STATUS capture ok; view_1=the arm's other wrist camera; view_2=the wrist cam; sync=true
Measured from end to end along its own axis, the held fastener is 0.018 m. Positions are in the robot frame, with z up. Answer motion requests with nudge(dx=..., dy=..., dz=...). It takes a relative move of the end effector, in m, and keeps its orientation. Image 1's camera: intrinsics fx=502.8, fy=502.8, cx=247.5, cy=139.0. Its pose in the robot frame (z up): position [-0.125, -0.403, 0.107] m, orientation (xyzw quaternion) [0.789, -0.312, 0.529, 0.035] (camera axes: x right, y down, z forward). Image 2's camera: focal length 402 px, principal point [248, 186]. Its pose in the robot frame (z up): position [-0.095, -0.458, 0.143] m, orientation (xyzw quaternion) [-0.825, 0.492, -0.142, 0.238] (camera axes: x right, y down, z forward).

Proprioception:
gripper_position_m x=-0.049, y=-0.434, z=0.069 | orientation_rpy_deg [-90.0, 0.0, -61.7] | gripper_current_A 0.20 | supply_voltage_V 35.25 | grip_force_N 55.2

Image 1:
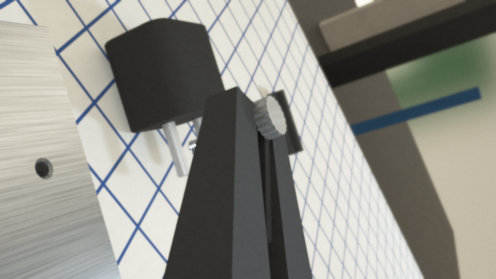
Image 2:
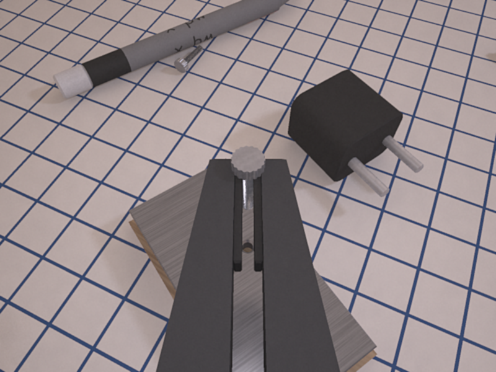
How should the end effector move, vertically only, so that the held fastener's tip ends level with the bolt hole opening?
nudge(dx=0.000, dy=0.000, dz=-0.043)
